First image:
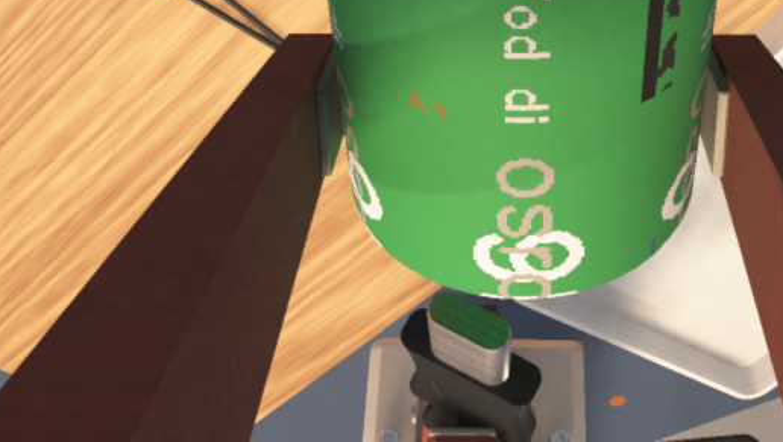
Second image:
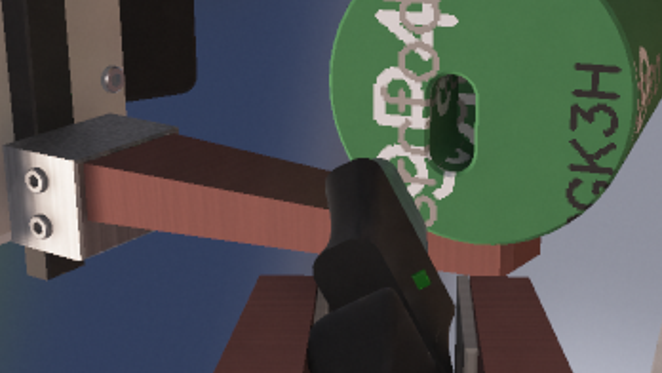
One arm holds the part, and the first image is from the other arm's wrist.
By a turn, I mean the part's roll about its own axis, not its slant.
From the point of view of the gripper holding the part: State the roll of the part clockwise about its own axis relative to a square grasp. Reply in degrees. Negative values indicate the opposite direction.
-27
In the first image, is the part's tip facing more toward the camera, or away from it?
Toward
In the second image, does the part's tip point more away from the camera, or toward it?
Away
